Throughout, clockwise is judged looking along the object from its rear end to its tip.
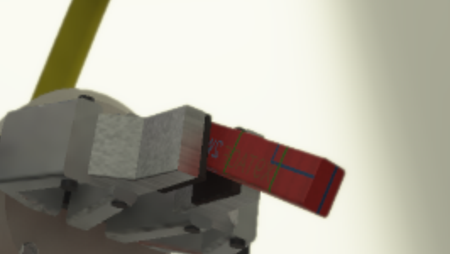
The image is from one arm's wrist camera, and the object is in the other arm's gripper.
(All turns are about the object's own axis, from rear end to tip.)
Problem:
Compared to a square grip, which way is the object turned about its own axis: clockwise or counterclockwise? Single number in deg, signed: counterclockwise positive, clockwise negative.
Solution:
8.1
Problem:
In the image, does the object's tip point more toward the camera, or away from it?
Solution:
Toward
